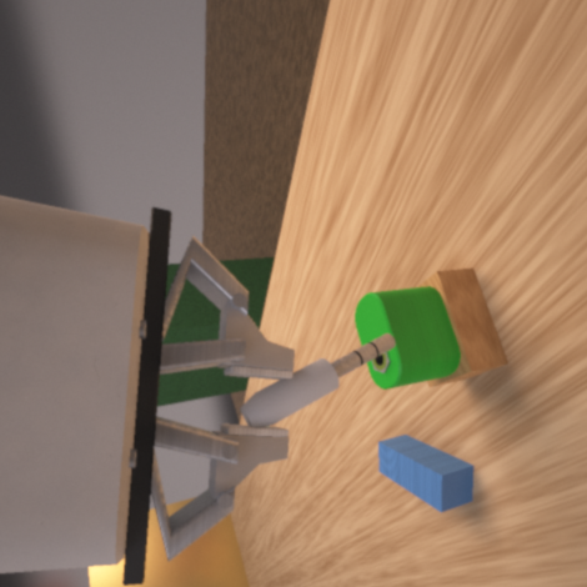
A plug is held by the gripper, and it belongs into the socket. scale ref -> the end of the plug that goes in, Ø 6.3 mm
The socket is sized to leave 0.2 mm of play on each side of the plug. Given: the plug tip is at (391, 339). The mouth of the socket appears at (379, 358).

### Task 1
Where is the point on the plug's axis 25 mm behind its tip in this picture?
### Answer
(339, 368)
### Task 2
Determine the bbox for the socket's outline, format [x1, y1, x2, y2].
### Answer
[374, 350, 383, 365]
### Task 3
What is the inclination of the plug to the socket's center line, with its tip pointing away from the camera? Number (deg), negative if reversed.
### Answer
0
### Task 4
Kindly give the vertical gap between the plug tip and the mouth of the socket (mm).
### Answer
8
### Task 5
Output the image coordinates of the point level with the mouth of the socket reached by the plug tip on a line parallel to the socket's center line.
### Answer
(408, 337)
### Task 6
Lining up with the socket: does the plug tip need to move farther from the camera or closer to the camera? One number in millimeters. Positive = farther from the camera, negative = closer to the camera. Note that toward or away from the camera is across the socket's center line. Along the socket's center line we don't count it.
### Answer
22
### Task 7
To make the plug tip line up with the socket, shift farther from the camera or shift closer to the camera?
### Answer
Farther
